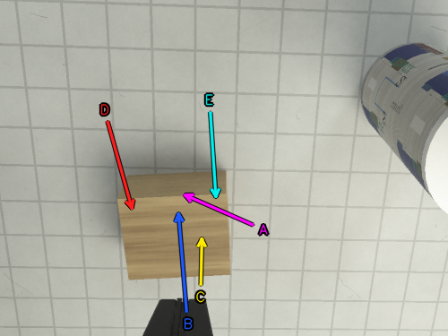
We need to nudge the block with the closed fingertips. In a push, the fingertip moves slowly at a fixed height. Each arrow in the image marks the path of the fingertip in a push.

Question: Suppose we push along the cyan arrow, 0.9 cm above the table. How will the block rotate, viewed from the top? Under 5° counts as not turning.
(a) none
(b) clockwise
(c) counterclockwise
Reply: b
